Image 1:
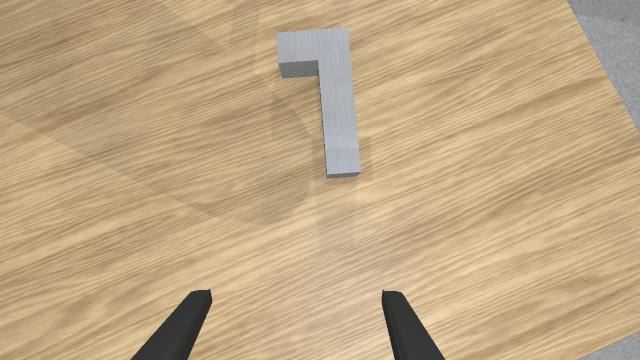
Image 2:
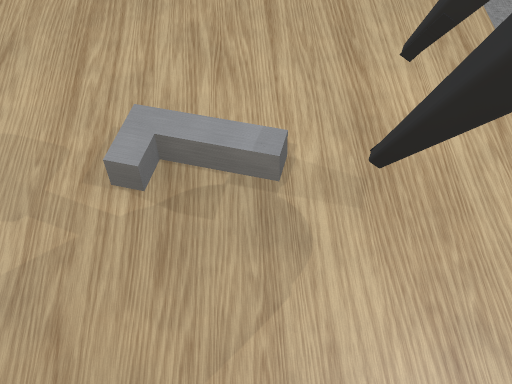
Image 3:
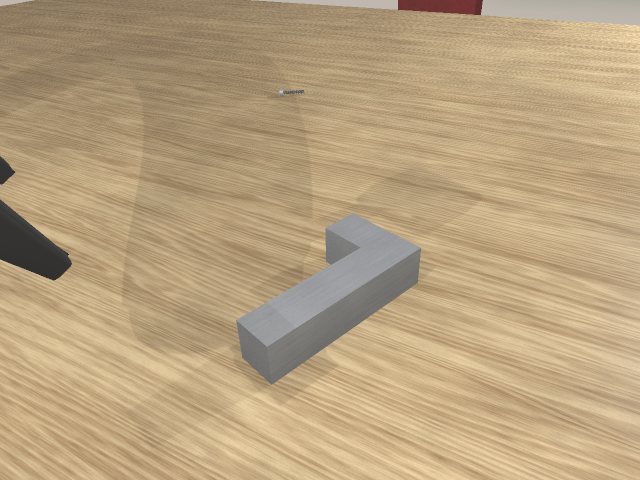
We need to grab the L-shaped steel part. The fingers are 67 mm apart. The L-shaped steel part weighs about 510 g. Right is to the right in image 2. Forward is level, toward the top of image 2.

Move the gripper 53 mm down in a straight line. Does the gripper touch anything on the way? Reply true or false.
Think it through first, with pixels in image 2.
Path of the gripper's tip: (391, 103) to (376, 176)
Height above the table: 93 mm to 40 mm
Nothing is in the way.
Answer: false
